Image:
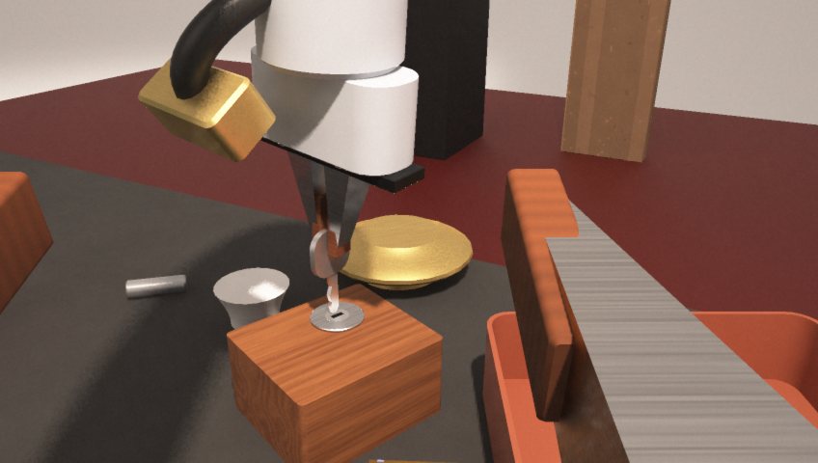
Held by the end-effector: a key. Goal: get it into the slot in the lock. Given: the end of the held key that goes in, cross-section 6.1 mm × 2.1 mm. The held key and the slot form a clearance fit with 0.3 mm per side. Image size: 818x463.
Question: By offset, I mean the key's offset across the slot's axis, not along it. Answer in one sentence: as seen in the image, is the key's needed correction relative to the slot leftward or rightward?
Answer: Its needed correction is rightward.

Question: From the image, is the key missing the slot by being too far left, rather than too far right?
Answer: Yes

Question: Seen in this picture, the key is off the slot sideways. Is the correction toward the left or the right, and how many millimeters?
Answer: Toward the right, 1.8 mm
